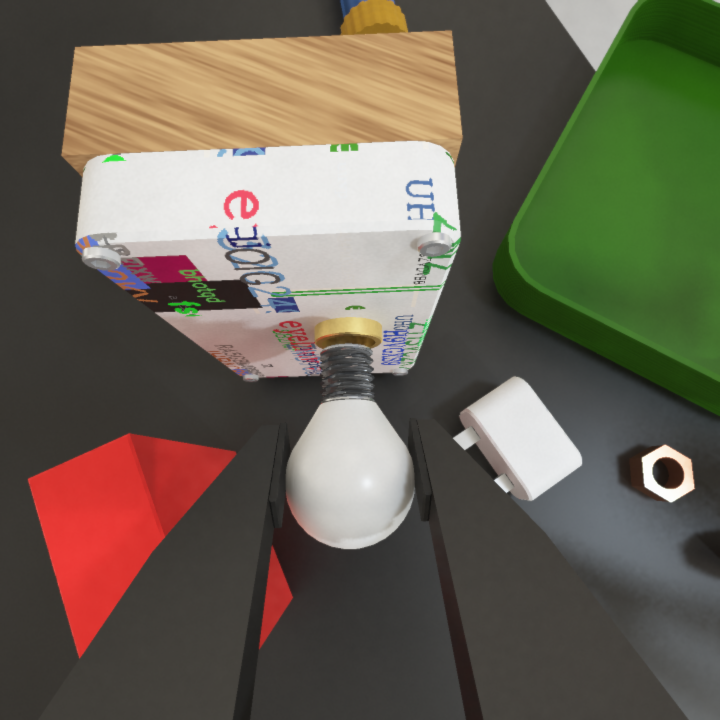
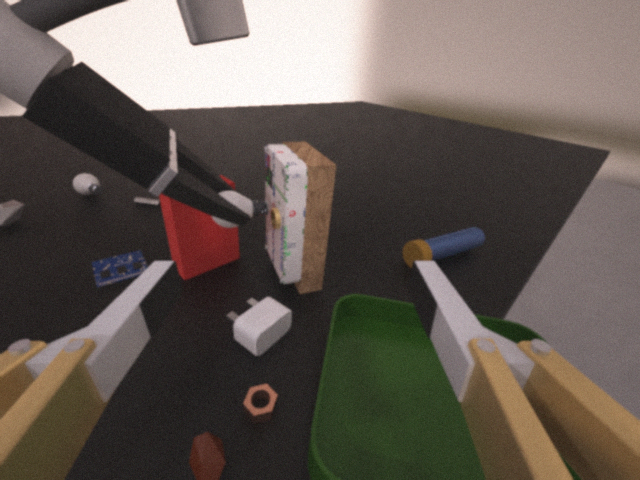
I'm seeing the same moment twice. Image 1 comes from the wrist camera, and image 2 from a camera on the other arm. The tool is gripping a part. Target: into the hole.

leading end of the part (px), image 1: (346, 351)
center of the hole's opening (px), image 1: (348, 343)
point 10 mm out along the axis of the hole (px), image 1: (349, 377)
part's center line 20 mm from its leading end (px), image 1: (348, 429)
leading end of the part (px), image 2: (267, 207)
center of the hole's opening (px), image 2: (273, 218)
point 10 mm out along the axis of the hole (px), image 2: (262, 220)
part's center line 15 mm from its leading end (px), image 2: (249, 208)
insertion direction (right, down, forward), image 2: [0.92, -0.13, 0.37]
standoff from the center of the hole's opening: 5 mm
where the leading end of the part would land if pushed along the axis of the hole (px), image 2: (273, 206)
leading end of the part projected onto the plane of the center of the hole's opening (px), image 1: (345, 330)
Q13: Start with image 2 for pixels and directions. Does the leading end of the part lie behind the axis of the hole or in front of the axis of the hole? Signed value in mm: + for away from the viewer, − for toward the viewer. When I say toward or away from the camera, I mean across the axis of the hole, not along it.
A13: -5
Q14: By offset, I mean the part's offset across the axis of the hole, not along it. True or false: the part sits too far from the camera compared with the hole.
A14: False
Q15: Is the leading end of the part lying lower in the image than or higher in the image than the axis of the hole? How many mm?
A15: higher, 11 mm
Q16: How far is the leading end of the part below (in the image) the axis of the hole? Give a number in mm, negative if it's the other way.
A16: -11
